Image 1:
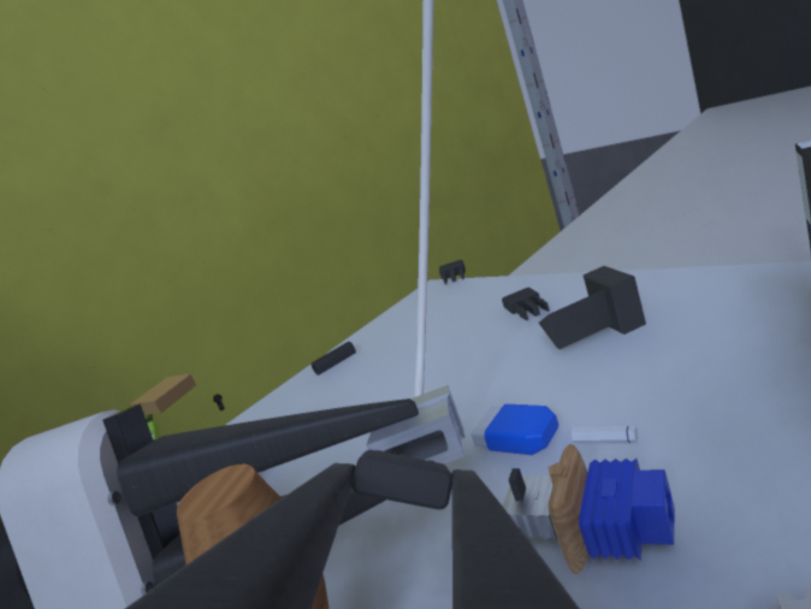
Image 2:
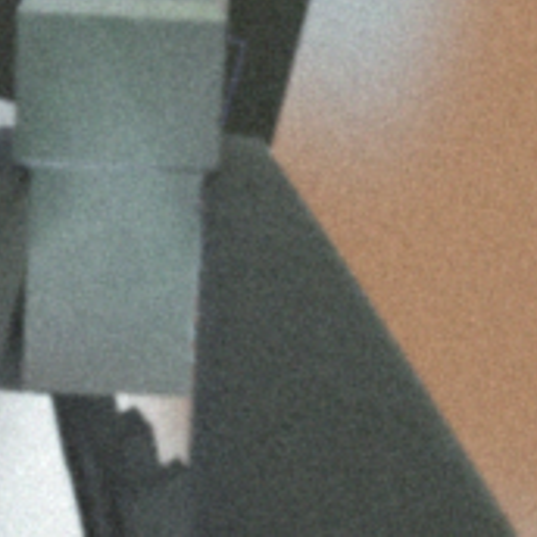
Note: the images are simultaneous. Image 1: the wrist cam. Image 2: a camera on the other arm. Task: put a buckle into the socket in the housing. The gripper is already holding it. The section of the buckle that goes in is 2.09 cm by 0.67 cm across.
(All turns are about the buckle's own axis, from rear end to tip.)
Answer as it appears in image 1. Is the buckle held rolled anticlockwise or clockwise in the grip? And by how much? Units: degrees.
8° clockwise
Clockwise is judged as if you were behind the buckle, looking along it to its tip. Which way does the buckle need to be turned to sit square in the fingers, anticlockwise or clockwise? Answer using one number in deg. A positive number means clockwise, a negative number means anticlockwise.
-8
